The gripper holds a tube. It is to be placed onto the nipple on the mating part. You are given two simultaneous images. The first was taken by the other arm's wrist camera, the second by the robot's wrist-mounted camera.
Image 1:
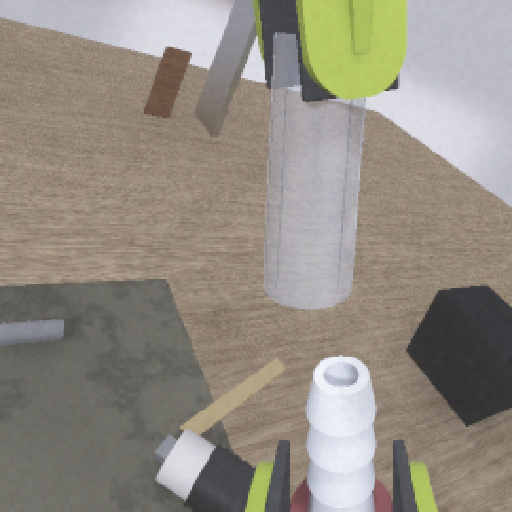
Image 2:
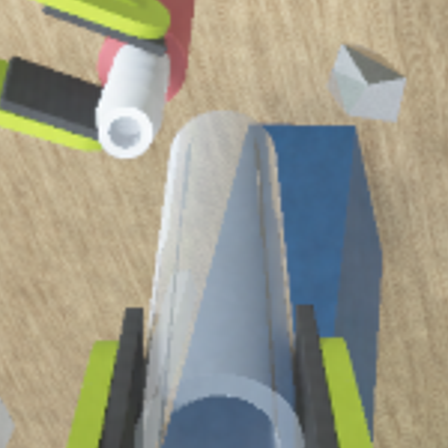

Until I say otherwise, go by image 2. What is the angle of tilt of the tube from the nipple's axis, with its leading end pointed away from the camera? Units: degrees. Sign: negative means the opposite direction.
-4
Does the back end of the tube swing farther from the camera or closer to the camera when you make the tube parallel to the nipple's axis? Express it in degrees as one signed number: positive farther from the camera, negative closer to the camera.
-4
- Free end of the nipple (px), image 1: [341, 374]
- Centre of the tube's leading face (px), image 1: [307, 286]
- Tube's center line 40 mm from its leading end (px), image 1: [318, 104]
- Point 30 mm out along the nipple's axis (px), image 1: [341, 221]
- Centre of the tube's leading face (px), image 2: [223, 157]
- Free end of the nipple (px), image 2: [125, 132]
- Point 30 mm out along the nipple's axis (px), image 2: [99, 231]
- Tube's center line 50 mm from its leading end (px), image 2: [219, 416]
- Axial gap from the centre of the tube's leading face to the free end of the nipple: 8 mm
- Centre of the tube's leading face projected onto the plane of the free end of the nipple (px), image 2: [223, 135]
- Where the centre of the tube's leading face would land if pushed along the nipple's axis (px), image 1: [308, 319]
